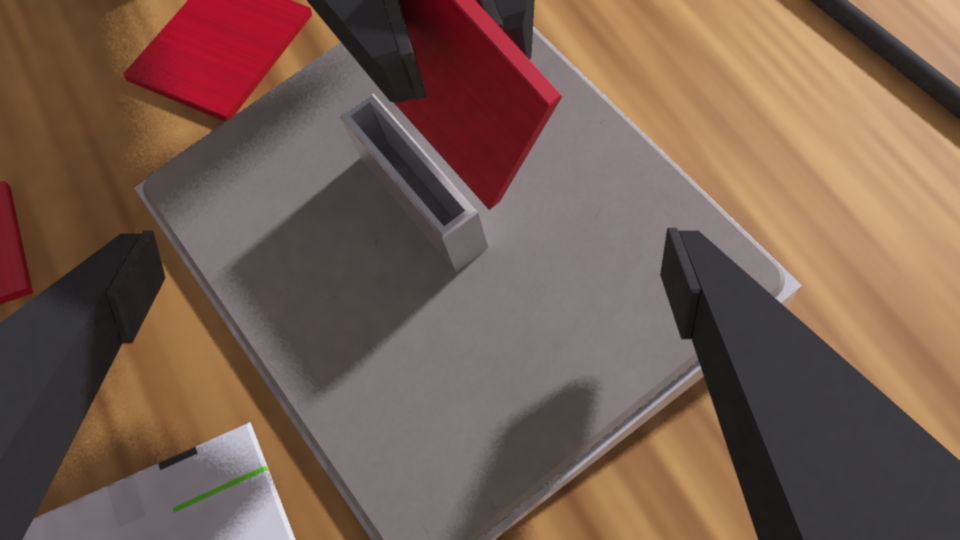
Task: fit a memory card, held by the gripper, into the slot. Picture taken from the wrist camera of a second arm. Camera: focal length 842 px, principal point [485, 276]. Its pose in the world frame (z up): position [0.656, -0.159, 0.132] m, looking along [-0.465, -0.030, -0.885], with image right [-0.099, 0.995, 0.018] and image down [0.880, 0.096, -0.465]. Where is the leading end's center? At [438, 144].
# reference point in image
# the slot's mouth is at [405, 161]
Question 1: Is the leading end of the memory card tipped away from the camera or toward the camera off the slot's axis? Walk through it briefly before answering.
Leading end at [438, 144]
30 mm back along its center line: [477, 28]
If it were straight, that would be at [391, 3]
The difference has a component of 43.5 px toward the camera
At about 7.38 px/mm, that's 43.5 / 7.38 = 5.9 mm
Its tail end leans asin(5.9 / 30) = 11° that way, so its leading end points away from the camera
Answer: away
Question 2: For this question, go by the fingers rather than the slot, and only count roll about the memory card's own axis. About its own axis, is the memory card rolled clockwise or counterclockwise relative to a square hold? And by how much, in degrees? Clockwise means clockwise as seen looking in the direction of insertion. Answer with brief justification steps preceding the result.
Across its leading end, its midline runs from [383, 82] to [494, 206]
Square in the fingers, that would run from [415, 69] to [462, 221]
So it's rolled about 25° counterclockwise
Answer: 25° counterclockwise
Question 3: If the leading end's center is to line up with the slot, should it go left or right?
left
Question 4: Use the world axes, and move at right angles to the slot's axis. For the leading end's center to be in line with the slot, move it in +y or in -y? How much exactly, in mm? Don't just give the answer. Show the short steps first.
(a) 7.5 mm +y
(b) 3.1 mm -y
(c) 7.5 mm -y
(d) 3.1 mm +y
Move right ≈ -5.5 mm, along [-0.41, 0.90, 0.16]
Move away from the camera ≈ 6.1 mm, along [-0.90, -0.42, 0.05]
y: -5.5 × 0.9 + 6.1 × -0.42 = -7.5 mm
Answer: c
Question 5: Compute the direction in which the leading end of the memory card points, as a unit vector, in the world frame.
[-0.18, -0.19, -0.96]
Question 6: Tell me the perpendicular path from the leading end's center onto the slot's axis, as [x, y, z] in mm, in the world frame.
[-3.3, -7.5, -0.6]
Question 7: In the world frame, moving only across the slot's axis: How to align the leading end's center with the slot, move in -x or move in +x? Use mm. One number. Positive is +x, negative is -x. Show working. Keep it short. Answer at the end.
Move right ≈ -5.5 mm, along [-0.41, 0.90, 0.16]
Move away from the camera ≈ 6.1 mm, along [-0.90, -0.42, 0.05]
x: -5.5 × -0.41 + 6.1 × -0.9 = -3.2 mm
Answer: -3.2
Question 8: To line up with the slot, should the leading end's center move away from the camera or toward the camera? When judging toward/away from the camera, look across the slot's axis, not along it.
away
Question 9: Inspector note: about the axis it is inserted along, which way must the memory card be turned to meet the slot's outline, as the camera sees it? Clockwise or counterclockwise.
clockwise
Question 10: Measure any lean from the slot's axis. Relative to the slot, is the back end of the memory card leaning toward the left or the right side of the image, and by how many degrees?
Toward the right side, 15 degrees
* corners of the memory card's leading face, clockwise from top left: [378, 86], [389, 78], [499, 202], [488, 211]
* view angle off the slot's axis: 32°
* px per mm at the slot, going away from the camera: 5.5
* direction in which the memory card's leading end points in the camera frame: [-0.19, 0.27, 0.94]
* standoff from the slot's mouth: 11.3 mm
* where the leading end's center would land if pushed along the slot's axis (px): [451, 181]
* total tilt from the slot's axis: 19°
